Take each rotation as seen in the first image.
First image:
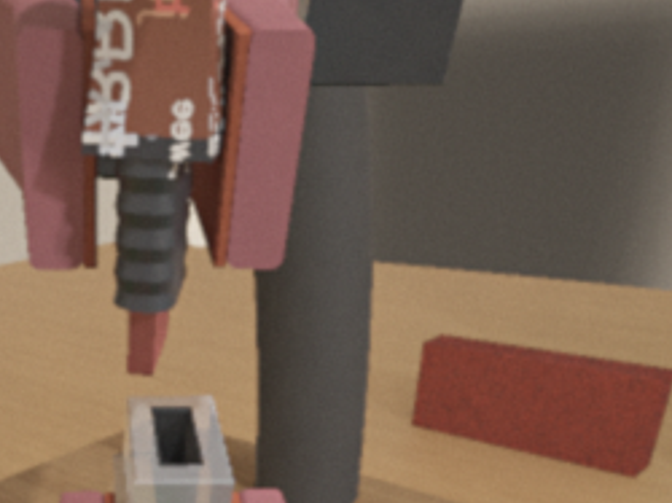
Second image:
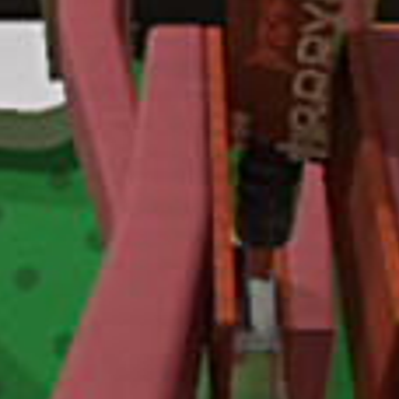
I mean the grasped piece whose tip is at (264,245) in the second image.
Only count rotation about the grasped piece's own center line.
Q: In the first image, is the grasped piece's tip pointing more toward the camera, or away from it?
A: away
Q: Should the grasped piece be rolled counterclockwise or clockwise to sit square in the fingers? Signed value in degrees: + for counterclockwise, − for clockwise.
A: 14
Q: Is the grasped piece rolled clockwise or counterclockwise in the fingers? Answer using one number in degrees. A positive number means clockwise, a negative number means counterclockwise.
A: 14
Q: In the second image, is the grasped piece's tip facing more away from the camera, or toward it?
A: away
